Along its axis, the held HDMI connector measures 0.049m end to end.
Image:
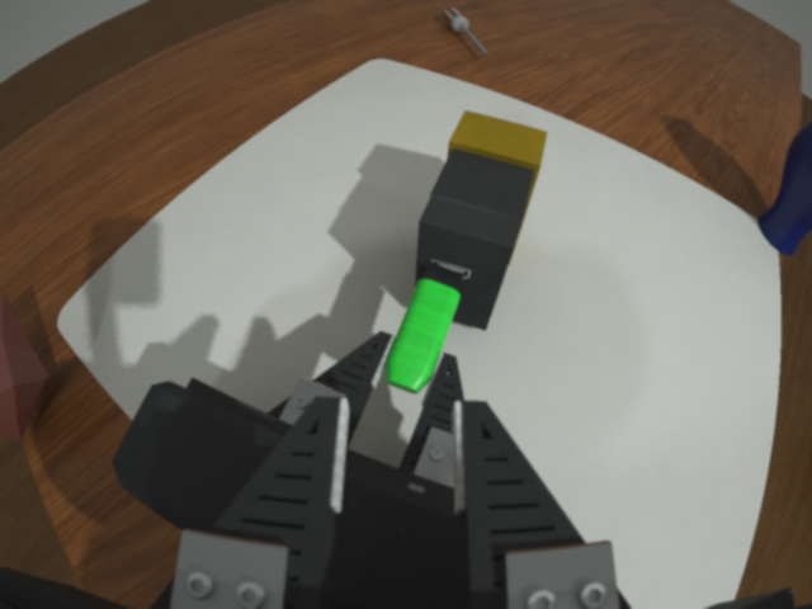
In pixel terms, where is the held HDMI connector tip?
[445, 270]
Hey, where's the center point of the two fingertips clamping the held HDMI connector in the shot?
[417, 346]
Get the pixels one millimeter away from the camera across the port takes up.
1.5
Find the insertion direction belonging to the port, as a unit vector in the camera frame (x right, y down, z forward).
[0.34, -0.78, 0.52]
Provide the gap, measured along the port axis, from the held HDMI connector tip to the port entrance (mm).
3.7 mm
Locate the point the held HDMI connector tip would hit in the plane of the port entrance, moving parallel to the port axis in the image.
[448, 263]
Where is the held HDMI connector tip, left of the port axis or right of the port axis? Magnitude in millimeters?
Left, 1.7 mm
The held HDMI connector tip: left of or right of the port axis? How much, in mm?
Left, 1.7 mm
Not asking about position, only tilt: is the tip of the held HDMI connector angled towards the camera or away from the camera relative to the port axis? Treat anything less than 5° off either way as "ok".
Towards
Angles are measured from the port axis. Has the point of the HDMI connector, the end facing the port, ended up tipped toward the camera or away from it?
Toward the camera
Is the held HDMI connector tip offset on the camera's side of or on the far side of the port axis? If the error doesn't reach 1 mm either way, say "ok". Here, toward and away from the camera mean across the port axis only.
Camera's side
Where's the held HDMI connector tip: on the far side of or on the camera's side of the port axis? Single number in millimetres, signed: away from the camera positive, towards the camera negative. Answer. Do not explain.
-3.6
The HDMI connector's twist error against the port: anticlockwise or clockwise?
The twist error is clockwise.
